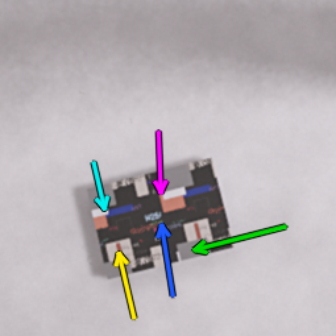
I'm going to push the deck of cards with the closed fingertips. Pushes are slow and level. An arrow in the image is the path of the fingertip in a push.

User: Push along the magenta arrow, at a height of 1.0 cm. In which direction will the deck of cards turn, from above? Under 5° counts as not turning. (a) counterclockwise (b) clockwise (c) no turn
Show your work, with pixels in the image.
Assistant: The push goes from [158, 132] to [160, 192].
In the image, it goes mostly down.
The center of mass is at [160, 218].
The push's line passes through the center of mass.
Pushing down, through the center of mass, slides it with almost no turn.
Answer: c
